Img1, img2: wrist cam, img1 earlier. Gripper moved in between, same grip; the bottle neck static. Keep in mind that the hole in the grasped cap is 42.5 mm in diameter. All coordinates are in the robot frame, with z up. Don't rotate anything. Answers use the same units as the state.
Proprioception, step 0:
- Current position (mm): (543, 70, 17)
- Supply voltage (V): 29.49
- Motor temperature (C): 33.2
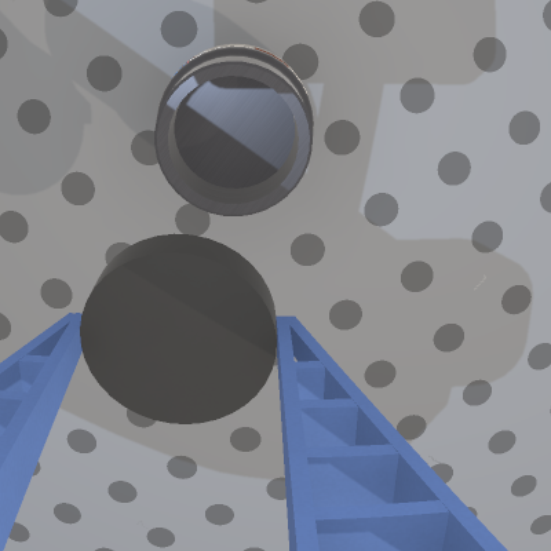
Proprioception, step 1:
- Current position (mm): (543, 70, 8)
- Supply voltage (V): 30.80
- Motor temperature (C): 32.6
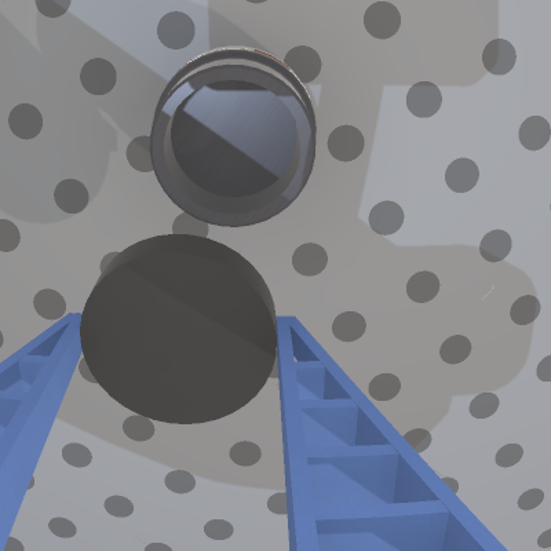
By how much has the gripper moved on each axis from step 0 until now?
(0, 0, -9)

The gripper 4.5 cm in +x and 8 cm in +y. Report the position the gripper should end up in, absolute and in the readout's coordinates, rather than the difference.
(588, 150, 8)
